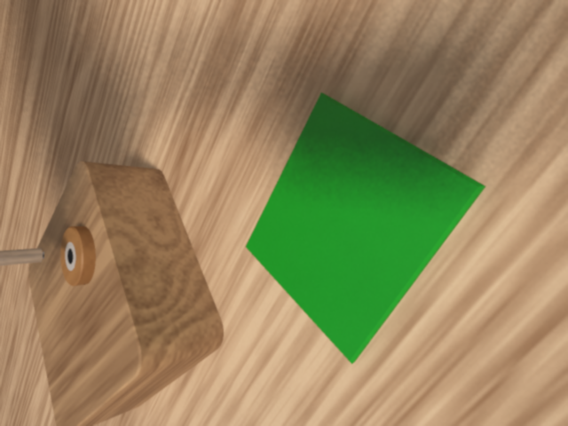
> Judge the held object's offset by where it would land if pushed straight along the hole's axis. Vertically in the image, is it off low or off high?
High
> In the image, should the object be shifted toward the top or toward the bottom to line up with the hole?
Toward the bottom
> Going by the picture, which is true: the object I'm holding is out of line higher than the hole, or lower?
higher
